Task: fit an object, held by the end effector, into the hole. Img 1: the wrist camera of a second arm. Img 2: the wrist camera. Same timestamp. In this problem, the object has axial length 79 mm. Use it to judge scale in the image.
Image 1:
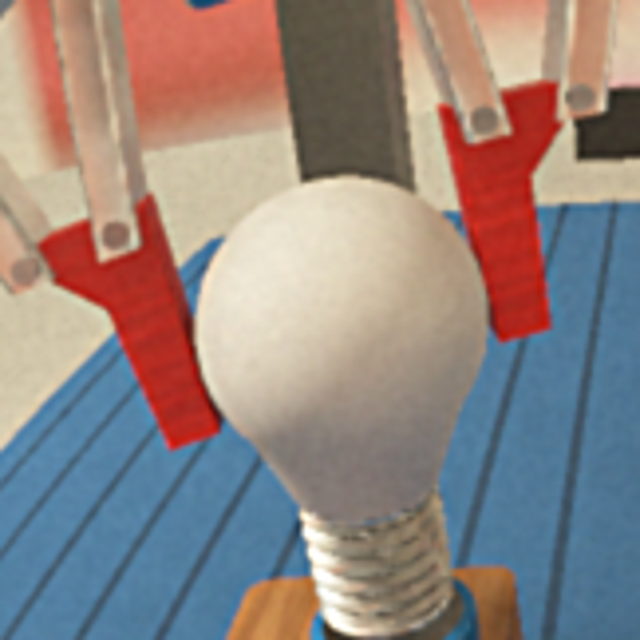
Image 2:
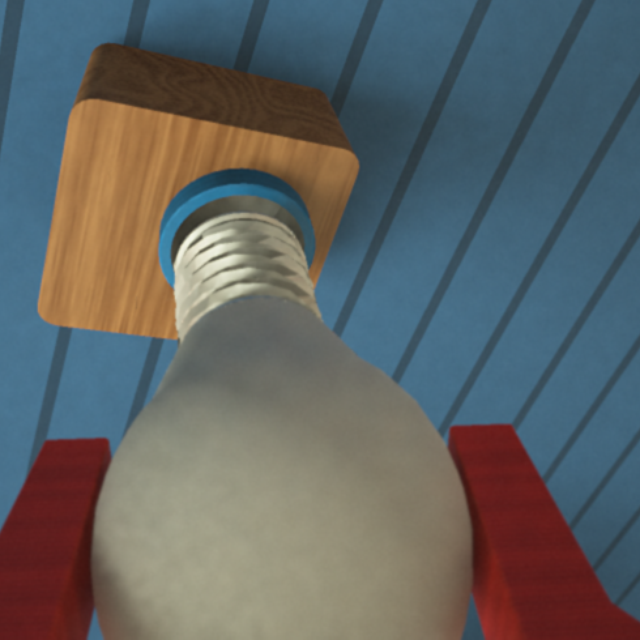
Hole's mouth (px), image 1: (392, 615)
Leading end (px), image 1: (387, 598)
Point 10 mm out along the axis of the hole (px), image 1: (382, 571)
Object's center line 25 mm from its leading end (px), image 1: (367, 484)
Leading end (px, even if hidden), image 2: (239, 260)
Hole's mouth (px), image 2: (238, 252)
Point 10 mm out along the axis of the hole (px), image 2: (242, 283)
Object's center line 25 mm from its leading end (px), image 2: (254, 353)
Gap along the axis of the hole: 3.6 mm
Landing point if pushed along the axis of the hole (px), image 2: (237, 250)
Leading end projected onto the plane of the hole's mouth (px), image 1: (391, 613)
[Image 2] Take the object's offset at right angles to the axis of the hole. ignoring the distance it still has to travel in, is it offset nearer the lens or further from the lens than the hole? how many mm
nearer the lens, 0.6 mm
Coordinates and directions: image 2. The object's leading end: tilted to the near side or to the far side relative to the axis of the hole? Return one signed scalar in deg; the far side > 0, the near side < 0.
-1.9
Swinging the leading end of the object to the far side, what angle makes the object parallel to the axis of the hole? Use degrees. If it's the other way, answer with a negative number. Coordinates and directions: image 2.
1.9
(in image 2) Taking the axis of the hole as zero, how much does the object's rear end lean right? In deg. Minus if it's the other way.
1.3
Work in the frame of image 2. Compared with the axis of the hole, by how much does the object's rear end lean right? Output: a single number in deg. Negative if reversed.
1.3
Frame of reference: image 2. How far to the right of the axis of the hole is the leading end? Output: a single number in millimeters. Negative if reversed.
-0.1
